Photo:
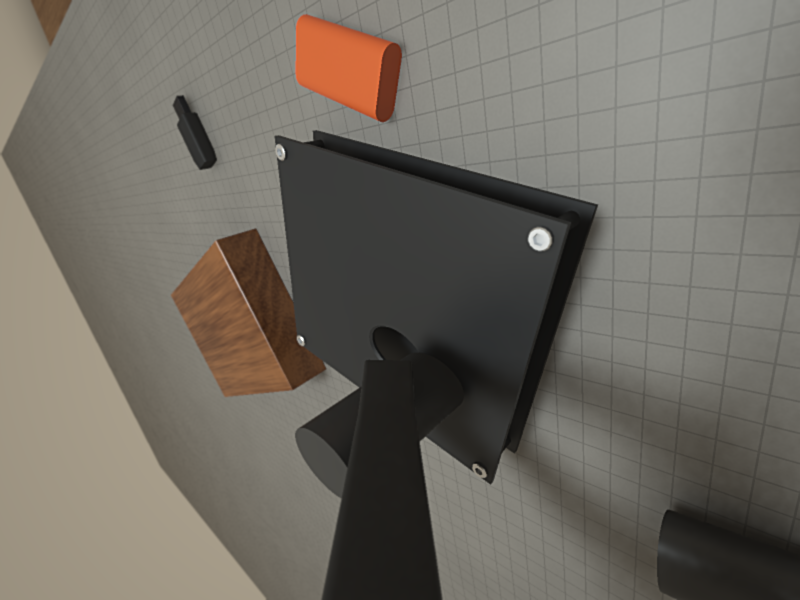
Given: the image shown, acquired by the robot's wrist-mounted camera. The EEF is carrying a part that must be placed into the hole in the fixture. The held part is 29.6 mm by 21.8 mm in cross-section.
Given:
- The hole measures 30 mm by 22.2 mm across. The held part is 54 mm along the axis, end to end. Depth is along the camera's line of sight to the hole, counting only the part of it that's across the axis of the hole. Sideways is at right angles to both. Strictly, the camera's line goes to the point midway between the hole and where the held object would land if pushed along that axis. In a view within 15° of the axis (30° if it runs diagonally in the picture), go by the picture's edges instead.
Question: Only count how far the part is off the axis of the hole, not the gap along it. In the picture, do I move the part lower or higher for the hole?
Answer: Move it higher in the picture.
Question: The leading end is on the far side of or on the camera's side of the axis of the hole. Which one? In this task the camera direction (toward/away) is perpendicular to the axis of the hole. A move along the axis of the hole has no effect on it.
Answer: camera's side
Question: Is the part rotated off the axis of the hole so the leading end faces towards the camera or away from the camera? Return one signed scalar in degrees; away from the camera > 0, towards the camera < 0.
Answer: 2
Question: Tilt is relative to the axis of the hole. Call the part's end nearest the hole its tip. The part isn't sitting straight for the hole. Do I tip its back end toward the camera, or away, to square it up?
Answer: Away
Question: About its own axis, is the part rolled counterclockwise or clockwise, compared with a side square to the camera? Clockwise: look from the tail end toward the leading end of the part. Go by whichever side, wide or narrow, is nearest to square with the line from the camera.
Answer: counterclockwise
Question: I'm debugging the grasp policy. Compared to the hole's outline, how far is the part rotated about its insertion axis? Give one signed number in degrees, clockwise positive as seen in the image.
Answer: -3°
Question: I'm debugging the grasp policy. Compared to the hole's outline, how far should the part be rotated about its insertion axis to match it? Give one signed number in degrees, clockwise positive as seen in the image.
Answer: 3°
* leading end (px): (432, 379)
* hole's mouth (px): (395, 352)
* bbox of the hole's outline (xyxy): [370, 327, 422, 378]
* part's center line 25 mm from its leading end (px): (389, 413)
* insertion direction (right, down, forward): [0.66, -0.38, 0.64]
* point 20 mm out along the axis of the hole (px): (361, 376)
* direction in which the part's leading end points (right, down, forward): [0.66, -0.34, 0.67]
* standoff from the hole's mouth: 3 mm
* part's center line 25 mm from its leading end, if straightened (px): (389, 415)
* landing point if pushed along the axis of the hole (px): (437, 375)
